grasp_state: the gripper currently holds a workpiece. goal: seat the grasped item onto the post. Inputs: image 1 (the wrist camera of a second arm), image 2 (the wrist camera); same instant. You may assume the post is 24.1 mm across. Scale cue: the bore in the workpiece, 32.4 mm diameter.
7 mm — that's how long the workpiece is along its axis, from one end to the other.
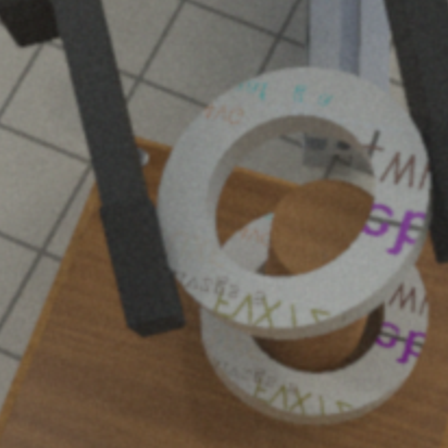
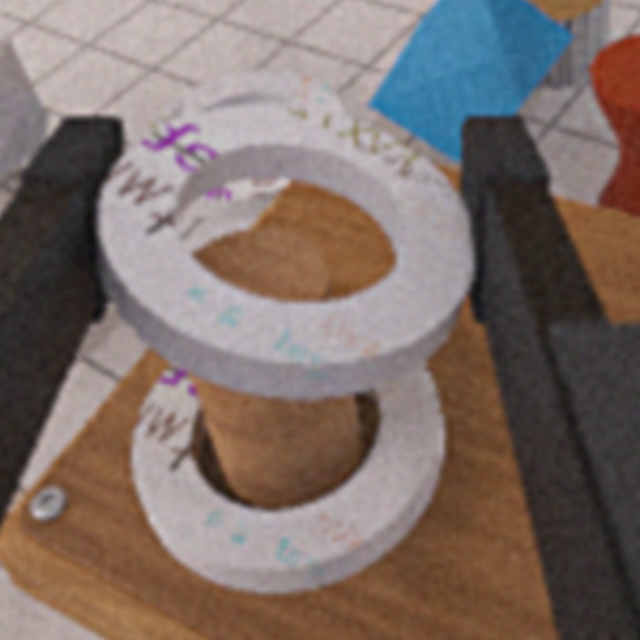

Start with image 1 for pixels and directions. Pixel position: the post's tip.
(330, 232)
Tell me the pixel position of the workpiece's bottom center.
(296, 210)
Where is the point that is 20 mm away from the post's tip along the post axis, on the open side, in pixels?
(343, 175)
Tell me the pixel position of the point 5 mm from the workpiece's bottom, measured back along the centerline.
(290, 199)
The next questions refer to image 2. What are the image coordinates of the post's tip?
(245, 285)
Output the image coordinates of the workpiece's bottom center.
(285, 252)
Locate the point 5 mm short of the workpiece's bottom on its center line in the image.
(290, 226)
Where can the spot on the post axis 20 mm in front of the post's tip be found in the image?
(217, 185)
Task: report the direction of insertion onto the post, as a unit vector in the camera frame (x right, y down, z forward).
[0.14, 0.78, 0.61]
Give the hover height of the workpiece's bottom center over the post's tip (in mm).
7.6
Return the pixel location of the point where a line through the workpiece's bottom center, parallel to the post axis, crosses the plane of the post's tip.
(294, 289)
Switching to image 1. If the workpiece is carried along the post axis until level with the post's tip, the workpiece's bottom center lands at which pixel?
(292, 230)
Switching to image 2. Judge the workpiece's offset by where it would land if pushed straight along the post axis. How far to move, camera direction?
3.5 mm away from the camera.
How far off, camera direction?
3.5 mm too close to the camera.
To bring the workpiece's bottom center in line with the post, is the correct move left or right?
left
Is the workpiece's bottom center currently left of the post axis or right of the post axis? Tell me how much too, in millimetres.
6.7 mm right
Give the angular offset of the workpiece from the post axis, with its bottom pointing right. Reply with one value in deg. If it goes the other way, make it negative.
-17
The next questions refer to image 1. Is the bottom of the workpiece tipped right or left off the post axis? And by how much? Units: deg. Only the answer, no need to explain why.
15° right
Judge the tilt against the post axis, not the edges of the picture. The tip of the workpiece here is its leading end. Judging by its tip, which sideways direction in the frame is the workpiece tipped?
Right
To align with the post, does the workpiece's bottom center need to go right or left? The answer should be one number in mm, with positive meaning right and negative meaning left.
7.5
